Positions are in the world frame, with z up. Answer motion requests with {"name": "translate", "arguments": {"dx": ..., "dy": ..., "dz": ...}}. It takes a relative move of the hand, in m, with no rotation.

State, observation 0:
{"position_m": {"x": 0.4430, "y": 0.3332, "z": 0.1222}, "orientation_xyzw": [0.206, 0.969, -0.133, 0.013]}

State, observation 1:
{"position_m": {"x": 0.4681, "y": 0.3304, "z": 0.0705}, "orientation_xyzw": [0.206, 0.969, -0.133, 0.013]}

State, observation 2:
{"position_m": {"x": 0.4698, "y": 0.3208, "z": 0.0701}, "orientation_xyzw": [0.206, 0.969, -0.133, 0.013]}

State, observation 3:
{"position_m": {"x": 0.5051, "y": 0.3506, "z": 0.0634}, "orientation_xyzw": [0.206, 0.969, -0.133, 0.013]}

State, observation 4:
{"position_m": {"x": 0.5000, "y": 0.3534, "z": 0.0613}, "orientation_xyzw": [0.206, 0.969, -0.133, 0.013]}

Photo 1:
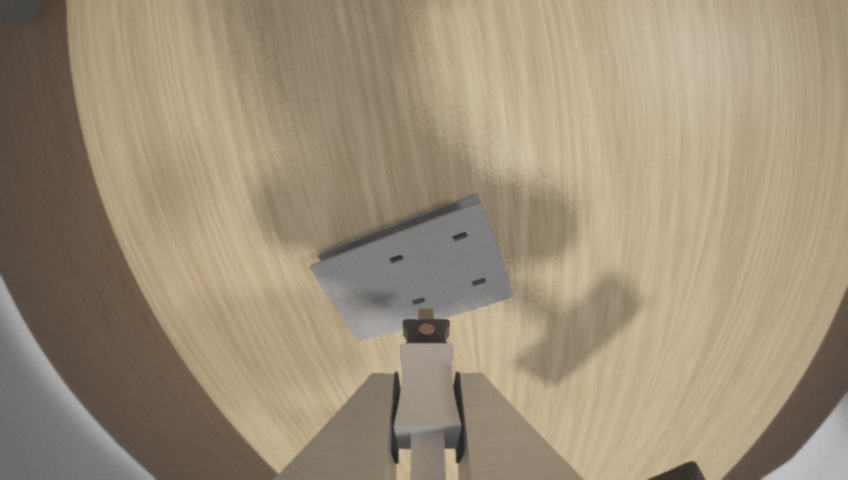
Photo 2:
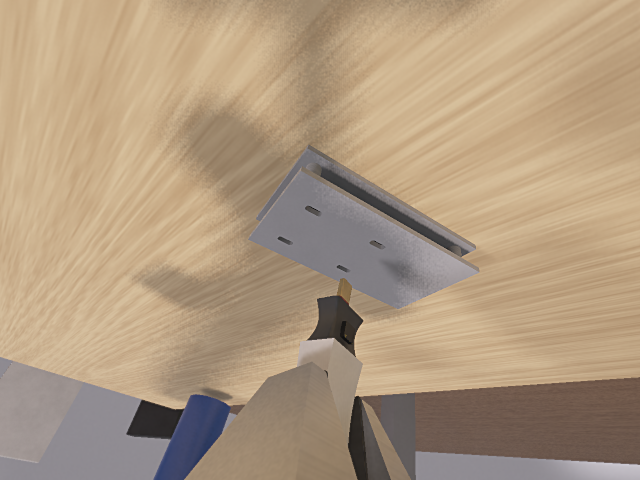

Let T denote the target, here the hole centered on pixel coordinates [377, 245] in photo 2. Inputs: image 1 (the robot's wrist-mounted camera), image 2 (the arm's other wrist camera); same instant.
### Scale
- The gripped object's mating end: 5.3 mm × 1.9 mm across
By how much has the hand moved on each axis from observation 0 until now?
{"x": 0.0570, "y": 0.0202, "z": -0.0609}

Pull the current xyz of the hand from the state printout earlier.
{"x": 0.5000, "y": 0.3534, "z": 0.0613}

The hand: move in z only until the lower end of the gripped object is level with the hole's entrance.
{"name": "translate", "arguments": {"dx": 0.0000, "dy": 0.0000, "dz": -0.0159}}
